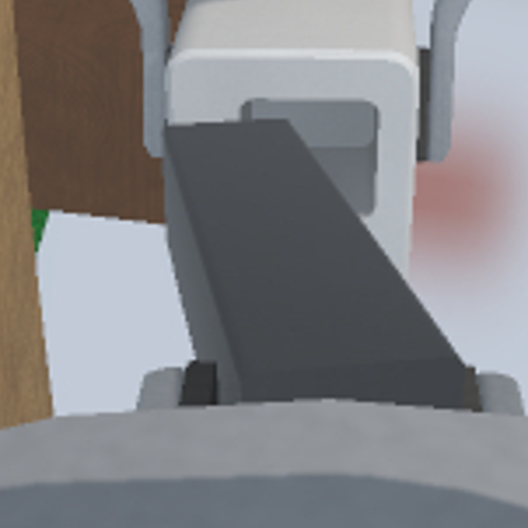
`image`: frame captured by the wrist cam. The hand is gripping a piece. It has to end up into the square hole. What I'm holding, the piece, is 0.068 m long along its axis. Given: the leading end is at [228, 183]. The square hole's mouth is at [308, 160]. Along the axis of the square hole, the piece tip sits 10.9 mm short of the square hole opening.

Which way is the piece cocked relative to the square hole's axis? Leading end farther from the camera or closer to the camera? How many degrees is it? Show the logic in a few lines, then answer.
Leading end at [228, 183]
50 mm back along its center line: [304, 355]
If it were straight, that would be at [180, 479]
The difference has a component of 116.1 px closer to the camera
At about 8.92 px/mm, that's 116.1 / 8.92 = 13.0 mm
Its tail end leans asin(13.0 / 50) = 15° that way, so its leading end points farther from the camera
Answer: farther, 15°
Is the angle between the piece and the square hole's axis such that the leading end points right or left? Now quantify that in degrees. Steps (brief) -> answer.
Leading end at [228, 183]
50 mm back along its center line: [304, 355]
If it were straight, that would be at [180, 479]
The difference has a component of 110.3 px right
At about 11.92 px/mm, that's 110.3 / 11.92 = 9.3 mm
Its tail end leans asin(9.3 / 50) = 11° that way, so its leading end points left
Answer: left, 11°
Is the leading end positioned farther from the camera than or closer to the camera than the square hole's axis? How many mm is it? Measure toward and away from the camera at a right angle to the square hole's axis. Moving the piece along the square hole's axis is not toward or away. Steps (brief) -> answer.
Leading end at [228, 183], square hole at [308, 160]
Gap along the axis ≈ 10.9 mm
Pushed straight in, it lands at [235, 139]
Its miss has a component of 12.1 px closer to the camera
Scale that way ≈ 6.89 px/mm
Offset = 12.1 / 6.89 = 1.8 mm
Answer: closer, 1.8 mm
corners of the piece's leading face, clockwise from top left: [161, 125], [291, 117], [291, 239], [166, 248]
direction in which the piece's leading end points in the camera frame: [-0.22, -0.47, 0.85]
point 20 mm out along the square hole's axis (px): [302, 246]
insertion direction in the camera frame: [0.00, -0.68, 0.73]
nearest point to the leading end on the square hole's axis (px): [305, 204]
